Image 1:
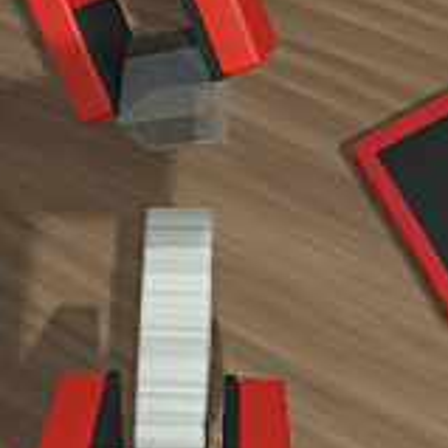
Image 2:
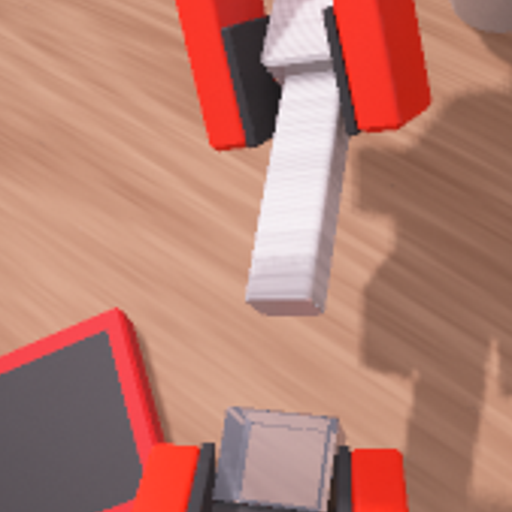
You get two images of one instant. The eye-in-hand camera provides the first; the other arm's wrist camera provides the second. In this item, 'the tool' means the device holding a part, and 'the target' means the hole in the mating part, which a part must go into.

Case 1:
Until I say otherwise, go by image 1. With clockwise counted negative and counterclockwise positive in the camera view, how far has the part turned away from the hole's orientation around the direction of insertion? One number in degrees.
-15°
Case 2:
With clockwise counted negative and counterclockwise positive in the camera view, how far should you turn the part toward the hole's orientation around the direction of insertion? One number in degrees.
+15°
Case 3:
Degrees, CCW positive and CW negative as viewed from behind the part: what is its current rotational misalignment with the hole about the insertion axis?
-15°
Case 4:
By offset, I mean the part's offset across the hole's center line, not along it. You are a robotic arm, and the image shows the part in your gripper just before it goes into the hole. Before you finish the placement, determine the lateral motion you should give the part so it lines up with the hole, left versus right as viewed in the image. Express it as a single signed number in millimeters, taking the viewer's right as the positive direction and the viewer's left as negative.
-2 mm
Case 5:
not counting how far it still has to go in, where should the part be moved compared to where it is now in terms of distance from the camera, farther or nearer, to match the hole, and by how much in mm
farther, 3 mm
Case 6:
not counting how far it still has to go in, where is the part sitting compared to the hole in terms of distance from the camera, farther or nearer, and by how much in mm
nearer, 3 mm
